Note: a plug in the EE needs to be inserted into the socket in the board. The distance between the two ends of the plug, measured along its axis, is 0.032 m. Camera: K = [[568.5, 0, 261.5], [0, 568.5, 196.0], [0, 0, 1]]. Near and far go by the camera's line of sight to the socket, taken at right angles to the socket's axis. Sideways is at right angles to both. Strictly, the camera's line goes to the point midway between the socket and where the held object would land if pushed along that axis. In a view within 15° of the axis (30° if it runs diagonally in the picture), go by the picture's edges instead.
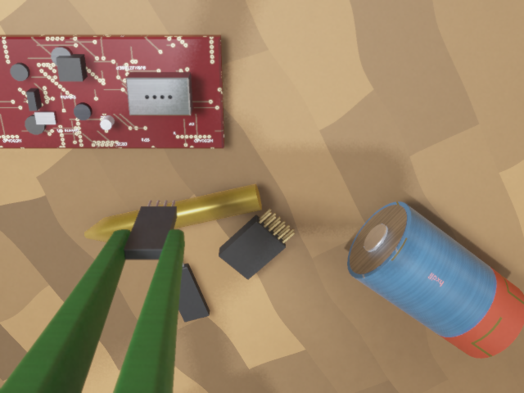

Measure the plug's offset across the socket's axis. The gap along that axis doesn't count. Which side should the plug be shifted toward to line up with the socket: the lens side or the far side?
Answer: the lens side
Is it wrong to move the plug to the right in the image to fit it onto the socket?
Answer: Yes
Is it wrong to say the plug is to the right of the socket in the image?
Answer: No
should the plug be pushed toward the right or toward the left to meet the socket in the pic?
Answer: toward the left
